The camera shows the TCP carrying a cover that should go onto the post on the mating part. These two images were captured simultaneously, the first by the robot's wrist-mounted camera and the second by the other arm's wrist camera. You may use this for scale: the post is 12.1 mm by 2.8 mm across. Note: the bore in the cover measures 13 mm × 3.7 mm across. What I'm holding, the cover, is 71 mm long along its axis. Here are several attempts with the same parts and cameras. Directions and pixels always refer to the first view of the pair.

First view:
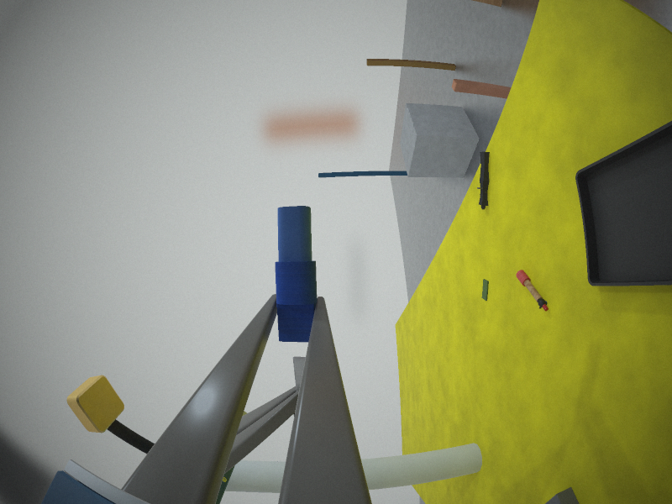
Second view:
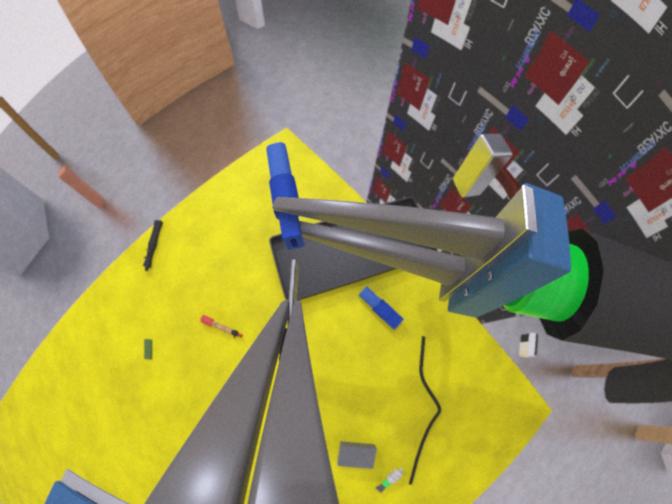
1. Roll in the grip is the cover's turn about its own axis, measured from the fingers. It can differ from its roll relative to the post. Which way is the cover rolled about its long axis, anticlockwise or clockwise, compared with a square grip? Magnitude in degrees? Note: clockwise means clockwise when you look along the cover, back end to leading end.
clockwise, 1 degree
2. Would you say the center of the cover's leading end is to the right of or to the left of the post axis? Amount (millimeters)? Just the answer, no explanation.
left, 2 mm
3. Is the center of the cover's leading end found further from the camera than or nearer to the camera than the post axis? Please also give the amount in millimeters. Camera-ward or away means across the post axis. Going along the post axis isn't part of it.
further, 2 mm
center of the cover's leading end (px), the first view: (298, 339)
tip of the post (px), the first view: (303, 358)
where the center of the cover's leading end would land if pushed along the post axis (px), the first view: (300, 356)
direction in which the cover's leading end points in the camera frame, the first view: [0.03, 1.00, -0.01]

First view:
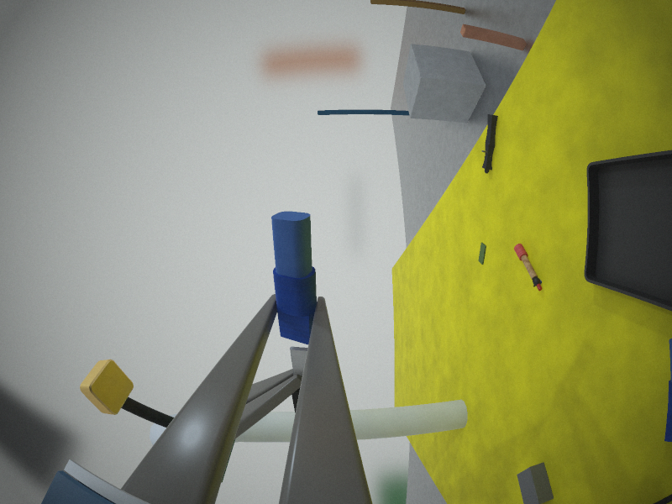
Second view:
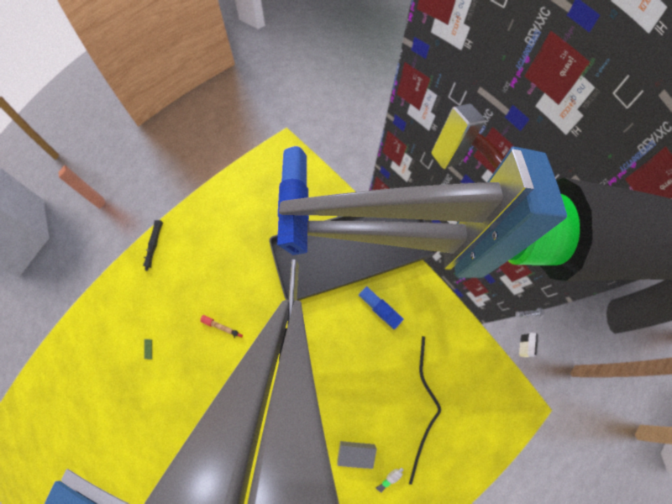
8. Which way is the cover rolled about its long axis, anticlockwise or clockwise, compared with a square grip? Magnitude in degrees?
clockwise, 18 degrees
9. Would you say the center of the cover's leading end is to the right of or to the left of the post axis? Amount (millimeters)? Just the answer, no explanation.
right, 1 mm
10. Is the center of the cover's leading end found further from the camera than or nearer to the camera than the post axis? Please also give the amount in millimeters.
further, 2 mm
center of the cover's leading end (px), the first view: (299, 335)
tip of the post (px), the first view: (299, 348)
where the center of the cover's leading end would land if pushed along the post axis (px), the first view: (300, 346)
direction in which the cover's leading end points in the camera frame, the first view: [0.00, 0.92, 0.40]

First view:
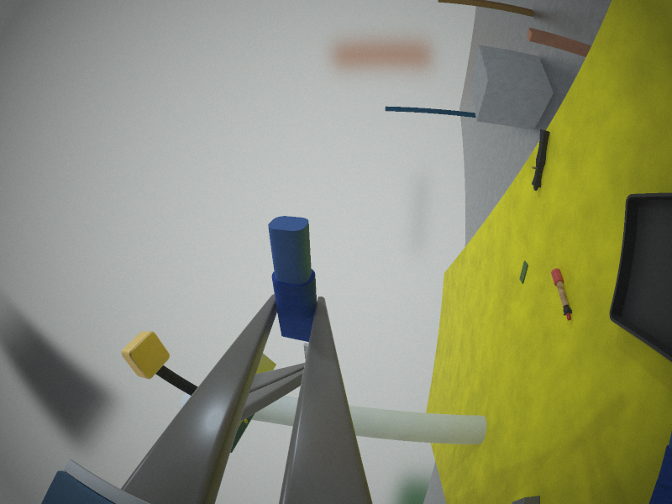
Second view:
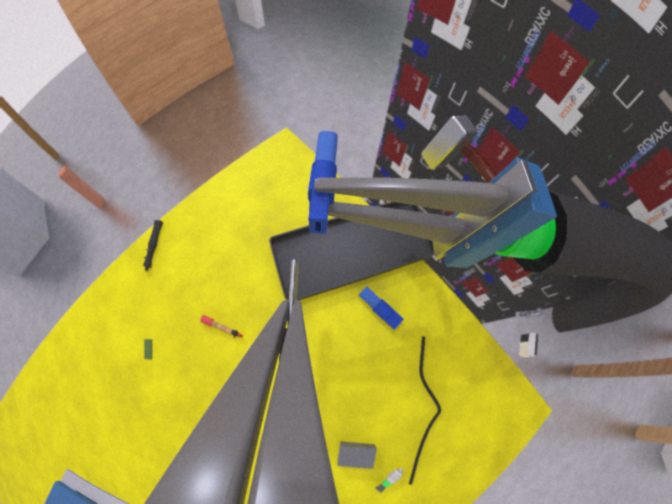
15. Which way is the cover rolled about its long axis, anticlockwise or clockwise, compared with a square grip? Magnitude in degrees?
clockwise, 10 degrees
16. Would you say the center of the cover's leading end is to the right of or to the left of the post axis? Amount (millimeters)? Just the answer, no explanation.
left, 7 mm
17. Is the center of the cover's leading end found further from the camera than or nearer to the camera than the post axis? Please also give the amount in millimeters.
nearer, 10 mm
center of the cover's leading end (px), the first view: (300, 333)
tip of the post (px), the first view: (312, 345)
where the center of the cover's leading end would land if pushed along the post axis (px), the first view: (302, 358)
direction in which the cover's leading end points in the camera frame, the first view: [0.00, 0.85, 0.52]

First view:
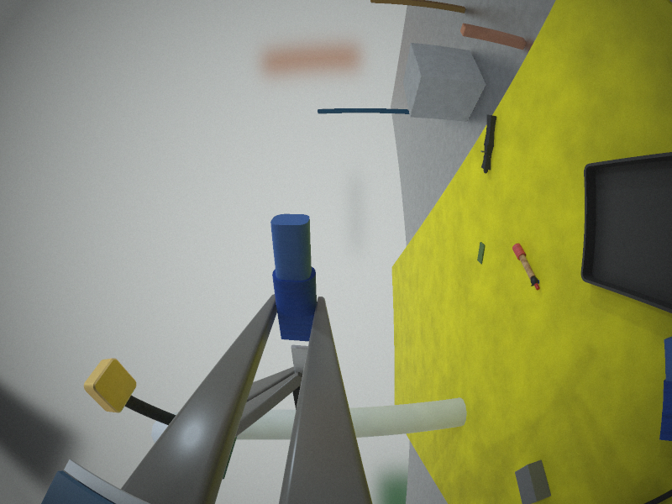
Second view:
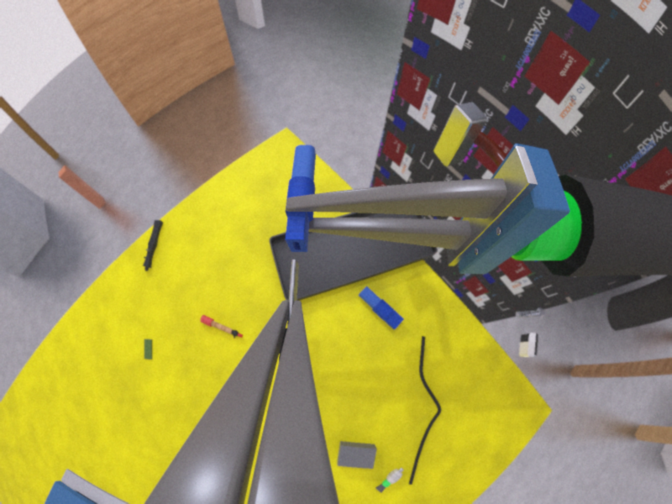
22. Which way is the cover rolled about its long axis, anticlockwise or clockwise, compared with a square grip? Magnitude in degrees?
0 degrees
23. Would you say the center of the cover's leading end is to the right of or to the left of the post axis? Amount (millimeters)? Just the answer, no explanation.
0 mm
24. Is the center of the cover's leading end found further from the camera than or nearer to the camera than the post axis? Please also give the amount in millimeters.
0 mm
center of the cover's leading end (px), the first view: (299, 334)
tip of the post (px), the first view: (300, 347)
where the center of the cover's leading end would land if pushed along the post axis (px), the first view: (300, 347)
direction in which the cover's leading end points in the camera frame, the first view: [-0.01, 0.89, 0.46]
